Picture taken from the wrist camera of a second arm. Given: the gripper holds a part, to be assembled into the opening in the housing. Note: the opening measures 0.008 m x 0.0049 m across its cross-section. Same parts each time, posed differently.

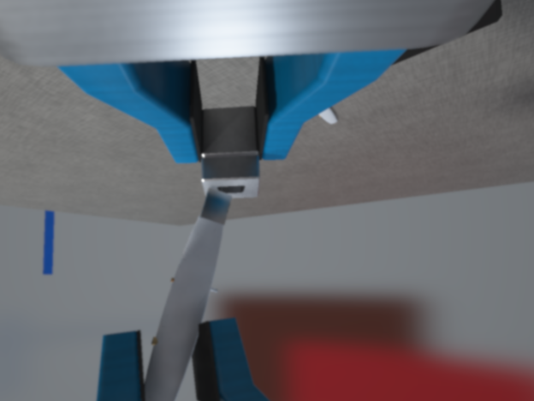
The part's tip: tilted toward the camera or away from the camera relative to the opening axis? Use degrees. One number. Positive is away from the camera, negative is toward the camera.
-3
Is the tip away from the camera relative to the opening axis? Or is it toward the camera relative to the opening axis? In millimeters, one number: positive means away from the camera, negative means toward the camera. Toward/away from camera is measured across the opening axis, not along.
0.0
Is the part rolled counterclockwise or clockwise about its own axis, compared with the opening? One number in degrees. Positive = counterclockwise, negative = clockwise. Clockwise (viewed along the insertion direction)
-19
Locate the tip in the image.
x=219, y=193
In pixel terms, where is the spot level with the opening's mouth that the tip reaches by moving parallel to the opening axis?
x=219, y=190
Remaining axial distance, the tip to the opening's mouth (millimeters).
1.1 mm

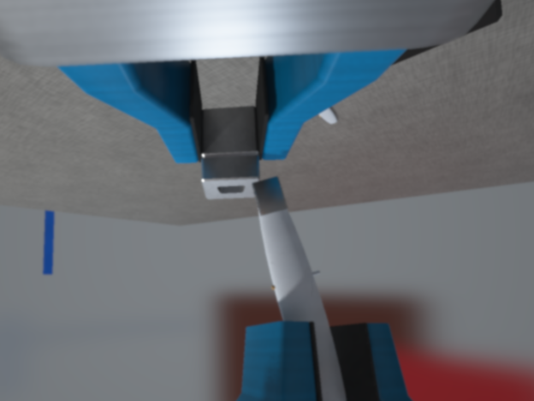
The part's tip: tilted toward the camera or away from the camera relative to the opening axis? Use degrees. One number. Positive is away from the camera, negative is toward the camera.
-11
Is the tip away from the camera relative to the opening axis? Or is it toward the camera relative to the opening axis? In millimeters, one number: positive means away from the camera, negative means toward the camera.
-6.3
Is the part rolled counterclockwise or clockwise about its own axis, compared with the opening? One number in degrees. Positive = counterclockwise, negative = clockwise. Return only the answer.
-2
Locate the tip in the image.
x=263, y=181
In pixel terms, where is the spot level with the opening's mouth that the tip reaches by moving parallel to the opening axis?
x=263, y=177
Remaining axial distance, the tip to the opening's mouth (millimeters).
1.2 mm

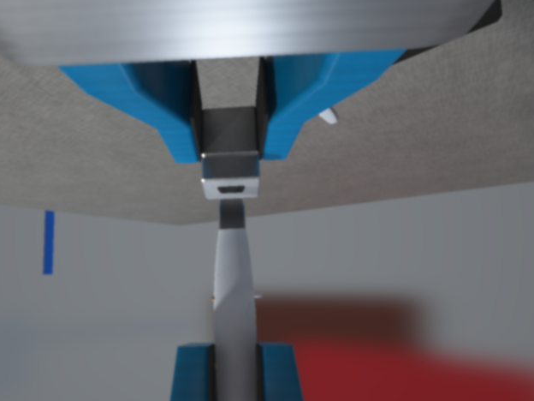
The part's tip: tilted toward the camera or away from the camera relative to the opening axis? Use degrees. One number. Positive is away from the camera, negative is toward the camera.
0
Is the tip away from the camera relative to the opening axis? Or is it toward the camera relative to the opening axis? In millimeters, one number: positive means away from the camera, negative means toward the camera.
0.0
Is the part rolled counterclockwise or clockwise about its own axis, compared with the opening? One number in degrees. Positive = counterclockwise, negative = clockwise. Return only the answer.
0
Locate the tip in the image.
x=231, y=201
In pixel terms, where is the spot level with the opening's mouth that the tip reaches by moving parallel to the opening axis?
x=231, y=189
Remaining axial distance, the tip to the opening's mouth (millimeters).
3.6 mm

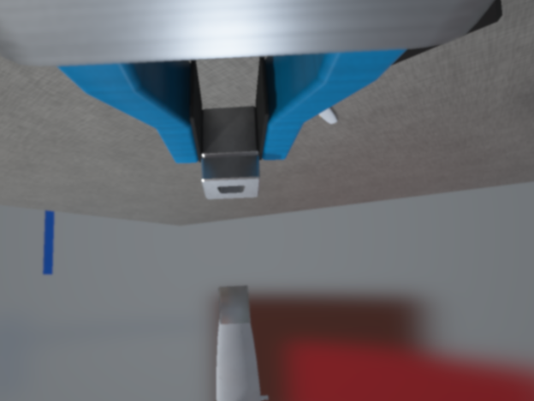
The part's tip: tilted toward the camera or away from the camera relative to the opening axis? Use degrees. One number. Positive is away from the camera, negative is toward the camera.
-8
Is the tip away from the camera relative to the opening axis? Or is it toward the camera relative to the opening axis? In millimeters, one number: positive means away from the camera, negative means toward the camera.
-3.9
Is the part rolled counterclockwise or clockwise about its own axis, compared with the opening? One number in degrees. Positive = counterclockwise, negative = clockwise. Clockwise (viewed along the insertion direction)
-6
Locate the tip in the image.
x=232, y=286
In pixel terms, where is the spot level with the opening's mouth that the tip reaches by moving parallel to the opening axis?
x=230, y=183
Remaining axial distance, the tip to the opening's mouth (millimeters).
28.1 mm
